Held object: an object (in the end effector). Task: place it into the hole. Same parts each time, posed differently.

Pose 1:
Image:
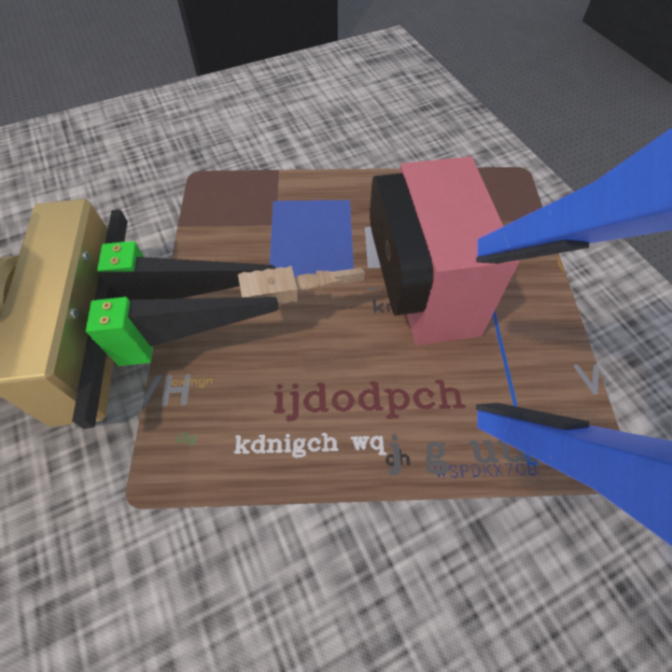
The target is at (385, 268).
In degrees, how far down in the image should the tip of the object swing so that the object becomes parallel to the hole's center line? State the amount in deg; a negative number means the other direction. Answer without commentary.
+1
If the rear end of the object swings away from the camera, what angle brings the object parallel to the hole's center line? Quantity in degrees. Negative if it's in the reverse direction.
+6
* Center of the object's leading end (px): (363, 273)
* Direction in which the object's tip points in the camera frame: [0.97, -0.16, 0.20]

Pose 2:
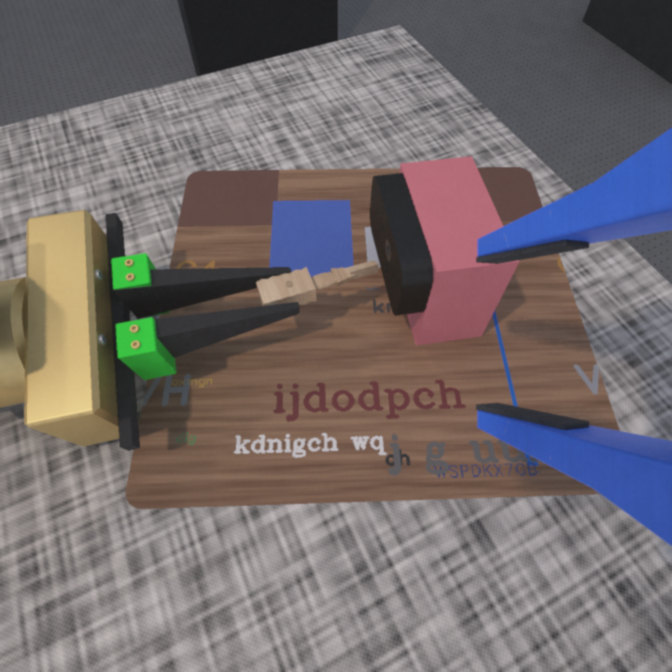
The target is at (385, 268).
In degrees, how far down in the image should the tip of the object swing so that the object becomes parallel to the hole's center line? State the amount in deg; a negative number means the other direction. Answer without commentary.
+9
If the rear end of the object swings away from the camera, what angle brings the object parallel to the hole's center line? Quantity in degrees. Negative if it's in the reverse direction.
+7
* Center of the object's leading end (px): (376, 265)
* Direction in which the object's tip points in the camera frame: [0.94, -0.29, 0.20]

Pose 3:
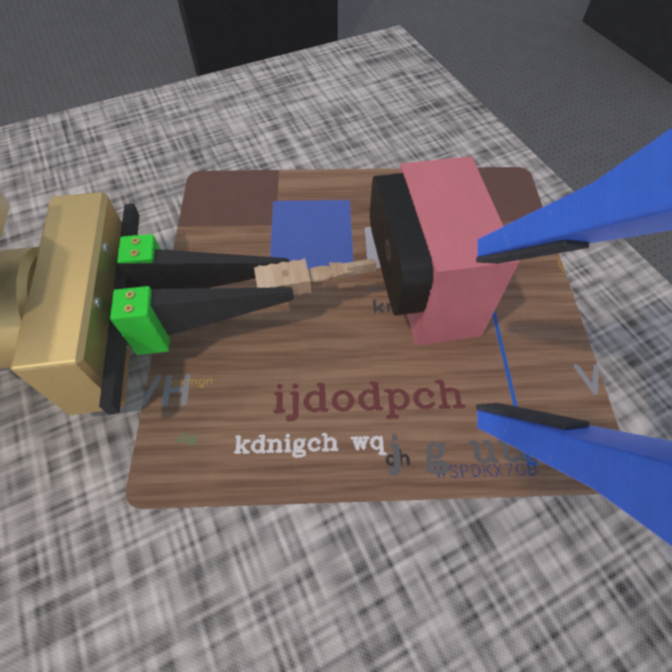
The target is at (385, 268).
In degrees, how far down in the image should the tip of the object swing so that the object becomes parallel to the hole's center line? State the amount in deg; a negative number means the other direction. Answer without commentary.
+3
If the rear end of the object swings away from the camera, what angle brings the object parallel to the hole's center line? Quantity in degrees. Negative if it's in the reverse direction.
+2
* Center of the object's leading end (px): (375, 264)
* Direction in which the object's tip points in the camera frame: [0.98, -0.18, 0.12]

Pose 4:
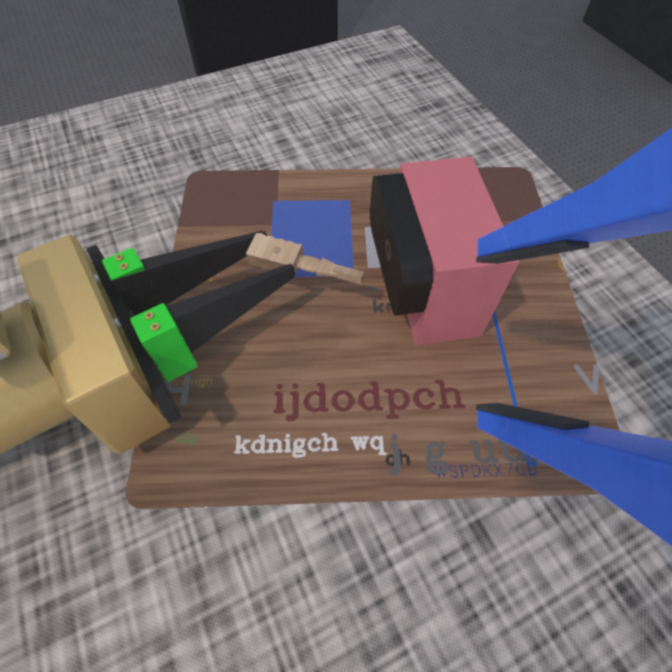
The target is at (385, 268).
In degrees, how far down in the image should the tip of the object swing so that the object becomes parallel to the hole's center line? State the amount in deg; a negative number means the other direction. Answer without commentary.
-22
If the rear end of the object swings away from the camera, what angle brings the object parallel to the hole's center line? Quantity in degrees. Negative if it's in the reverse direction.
-18
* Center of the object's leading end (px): (362, 277)
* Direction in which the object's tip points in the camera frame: [0.95, 0.27, -0.16]

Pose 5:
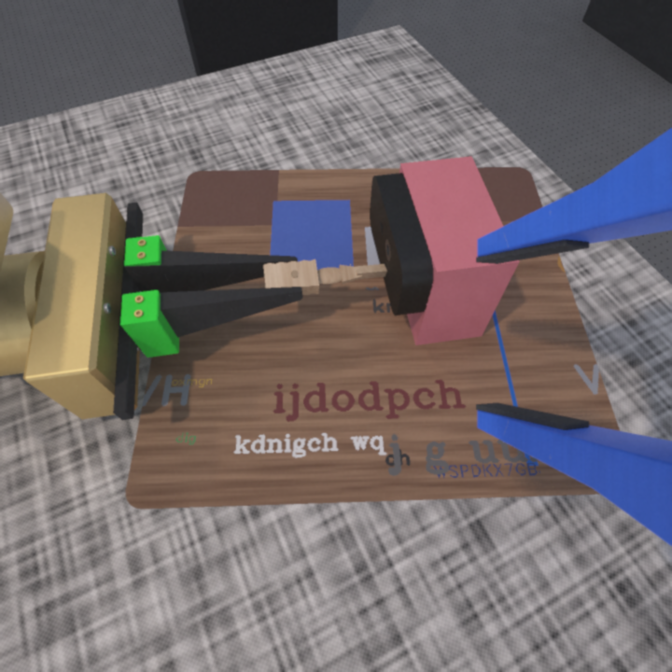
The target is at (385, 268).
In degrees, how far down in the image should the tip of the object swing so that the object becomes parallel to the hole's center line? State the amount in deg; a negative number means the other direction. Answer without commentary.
-2
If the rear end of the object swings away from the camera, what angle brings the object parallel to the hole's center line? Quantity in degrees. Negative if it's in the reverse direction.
+2
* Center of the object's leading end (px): (385, 270)
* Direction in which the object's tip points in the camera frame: [0.99, -0.10, 0.13]

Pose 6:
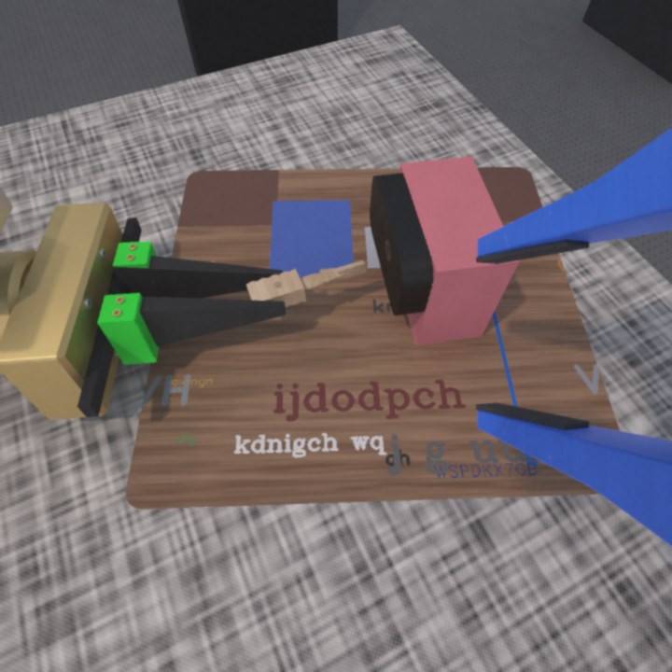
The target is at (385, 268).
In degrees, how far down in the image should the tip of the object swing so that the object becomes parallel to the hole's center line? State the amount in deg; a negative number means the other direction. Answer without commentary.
+10
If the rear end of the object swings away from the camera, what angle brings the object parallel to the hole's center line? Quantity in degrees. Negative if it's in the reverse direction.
+7
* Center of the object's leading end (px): (364, 265)
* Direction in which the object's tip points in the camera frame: [0.93, -0.31, 0.19]

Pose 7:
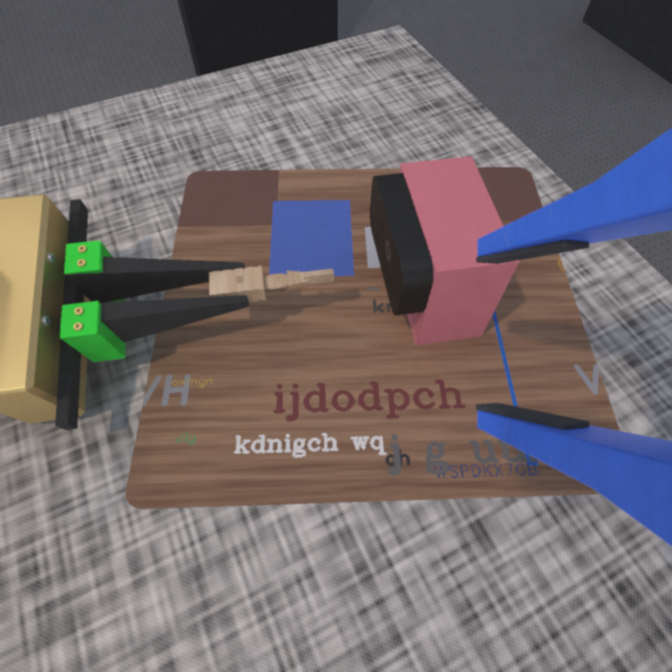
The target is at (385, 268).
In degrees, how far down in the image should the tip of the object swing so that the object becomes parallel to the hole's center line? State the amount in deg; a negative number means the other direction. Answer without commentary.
0
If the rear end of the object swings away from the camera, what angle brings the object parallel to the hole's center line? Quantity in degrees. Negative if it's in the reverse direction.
0
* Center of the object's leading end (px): (333, 274)
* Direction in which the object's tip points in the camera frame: [0.99, -0.13, 0.10]

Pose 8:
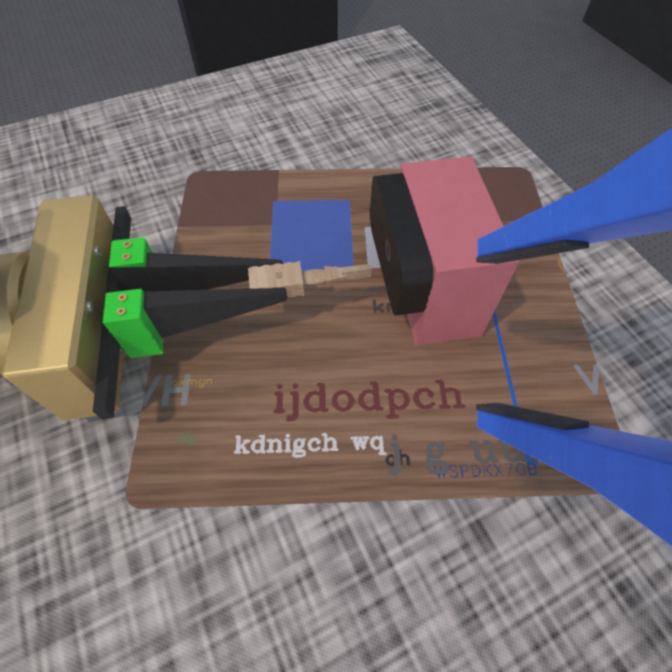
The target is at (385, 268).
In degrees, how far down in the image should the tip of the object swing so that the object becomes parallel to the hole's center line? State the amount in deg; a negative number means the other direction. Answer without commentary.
0
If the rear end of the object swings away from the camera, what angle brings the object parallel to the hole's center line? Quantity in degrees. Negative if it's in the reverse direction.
0
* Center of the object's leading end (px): (370, 269)
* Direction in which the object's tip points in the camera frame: [0.99, -0.13, 0.10]
